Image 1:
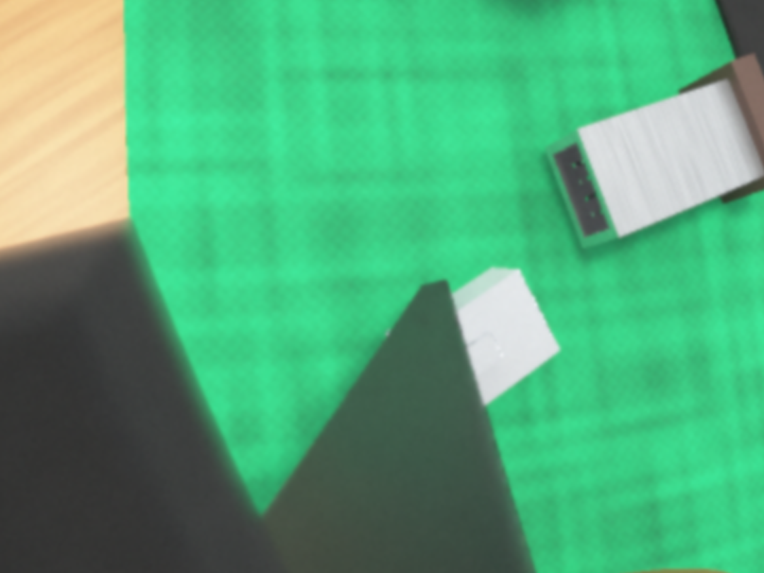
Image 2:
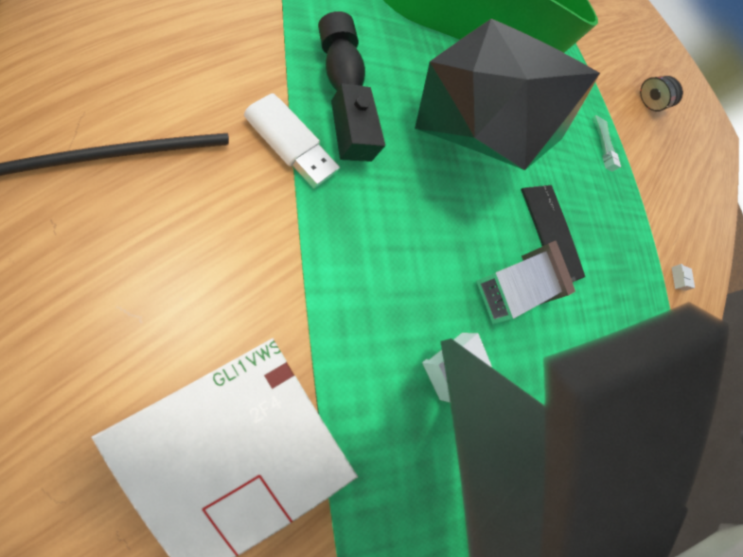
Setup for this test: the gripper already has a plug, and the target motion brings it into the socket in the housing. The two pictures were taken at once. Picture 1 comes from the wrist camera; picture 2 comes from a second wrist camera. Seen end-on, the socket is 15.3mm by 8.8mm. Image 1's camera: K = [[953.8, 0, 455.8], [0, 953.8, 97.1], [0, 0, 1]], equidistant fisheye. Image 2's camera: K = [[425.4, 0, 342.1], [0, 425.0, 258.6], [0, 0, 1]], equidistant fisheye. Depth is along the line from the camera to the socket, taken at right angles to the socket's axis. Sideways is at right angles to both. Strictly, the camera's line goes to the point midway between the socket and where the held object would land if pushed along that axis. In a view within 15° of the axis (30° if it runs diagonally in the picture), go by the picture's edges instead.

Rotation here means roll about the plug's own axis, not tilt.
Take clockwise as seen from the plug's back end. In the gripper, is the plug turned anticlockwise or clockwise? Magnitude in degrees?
13° anticlockwise
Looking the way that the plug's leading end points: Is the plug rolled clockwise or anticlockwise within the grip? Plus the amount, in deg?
13° anticlockwise
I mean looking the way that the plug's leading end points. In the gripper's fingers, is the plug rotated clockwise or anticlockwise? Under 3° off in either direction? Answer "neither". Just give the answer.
anticlockwise
